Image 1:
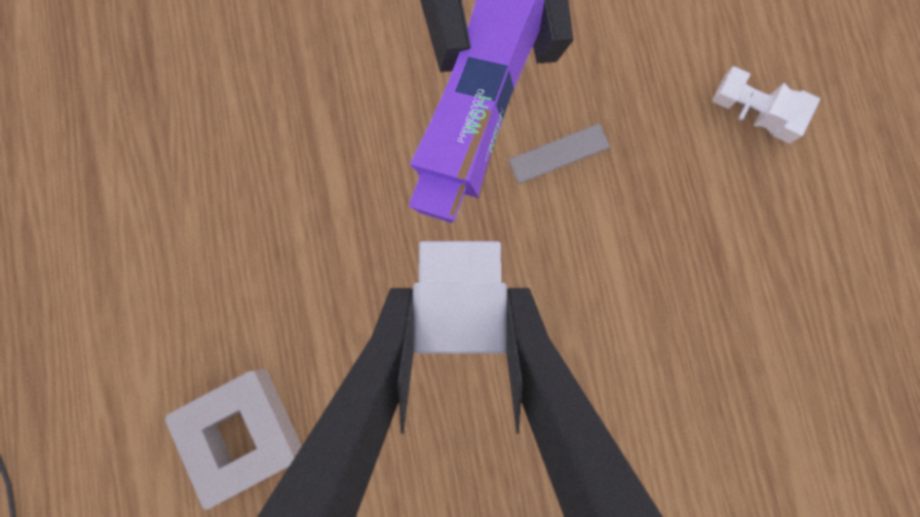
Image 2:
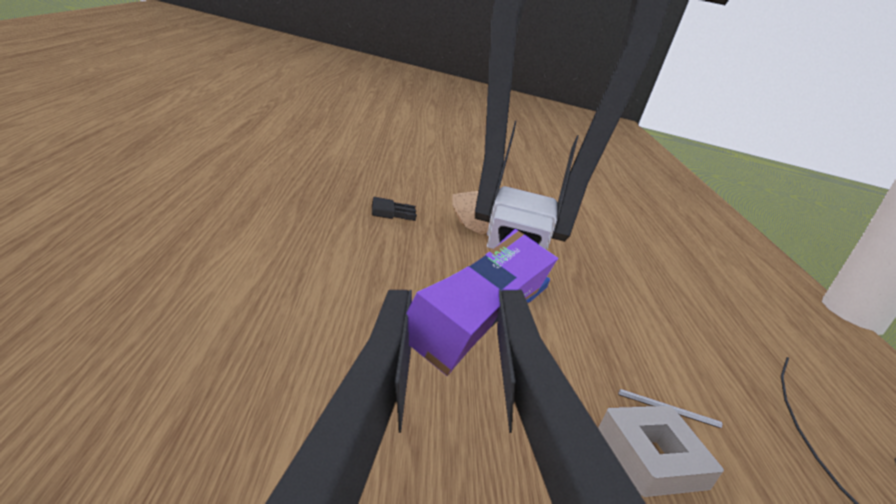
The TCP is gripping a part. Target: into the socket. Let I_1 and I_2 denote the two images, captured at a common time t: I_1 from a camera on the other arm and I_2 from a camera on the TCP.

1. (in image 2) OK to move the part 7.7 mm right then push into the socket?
No. That move goes the wrong way. Tilt the part's tail end 20° right and 4° farther from the camera, pivoting on its tip. Twist it 13° counterclockwise, as seen from its tail end. Shift the part 7.7 mm left. Then push it straight in.
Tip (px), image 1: (433, 215)
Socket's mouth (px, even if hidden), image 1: (460, 246)
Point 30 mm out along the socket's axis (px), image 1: (460, 145)
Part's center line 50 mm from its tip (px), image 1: (492, 59)
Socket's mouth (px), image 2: (518, 239)
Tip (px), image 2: (537, 252)
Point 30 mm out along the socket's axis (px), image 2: (510, 277)
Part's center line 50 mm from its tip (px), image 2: (472, 303)
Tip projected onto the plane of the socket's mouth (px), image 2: (538, 242)
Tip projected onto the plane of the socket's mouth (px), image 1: (433, 245)
